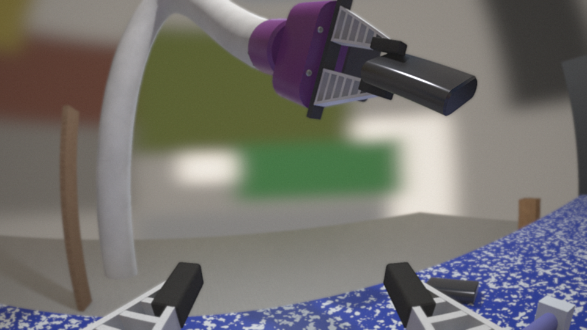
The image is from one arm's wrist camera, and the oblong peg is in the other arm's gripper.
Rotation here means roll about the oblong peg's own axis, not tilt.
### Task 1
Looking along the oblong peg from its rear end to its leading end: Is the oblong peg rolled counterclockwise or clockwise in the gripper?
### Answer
Clockwise
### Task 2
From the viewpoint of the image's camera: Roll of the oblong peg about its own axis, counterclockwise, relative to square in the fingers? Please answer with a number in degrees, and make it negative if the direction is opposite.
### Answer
32
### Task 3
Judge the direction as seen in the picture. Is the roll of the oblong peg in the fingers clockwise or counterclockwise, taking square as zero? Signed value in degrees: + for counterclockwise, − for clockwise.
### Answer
32
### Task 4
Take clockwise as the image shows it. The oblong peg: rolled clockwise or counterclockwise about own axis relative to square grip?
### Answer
Counterclockwise
